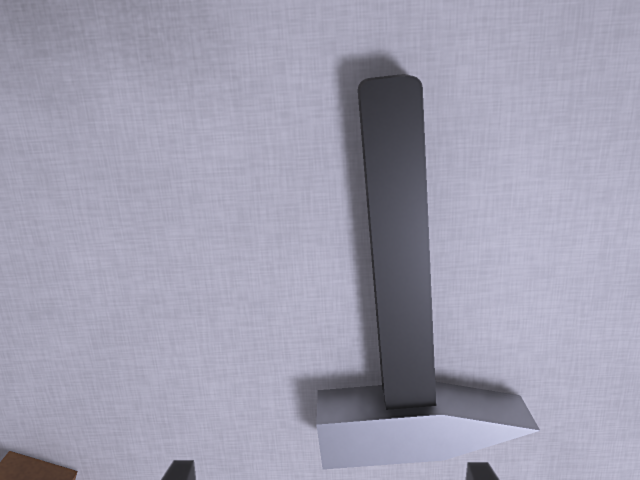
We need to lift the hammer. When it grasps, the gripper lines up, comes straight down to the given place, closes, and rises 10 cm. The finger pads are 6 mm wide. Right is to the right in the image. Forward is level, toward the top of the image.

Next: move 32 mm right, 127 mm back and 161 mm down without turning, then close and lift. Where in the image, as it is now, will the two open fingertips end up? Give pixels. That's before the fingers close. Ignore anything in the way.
(336, 435) and (431, 436)

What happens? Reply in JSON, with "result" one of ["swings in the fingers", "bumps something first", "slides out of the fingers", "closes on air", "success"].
{"result": "bumps something first"}

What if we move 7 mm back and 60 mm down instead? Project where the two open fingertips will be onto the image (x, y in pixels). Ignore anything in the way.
(243, 347) and (416, 347)

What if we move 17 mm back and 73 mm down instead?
(250, 352) and (409, 352)
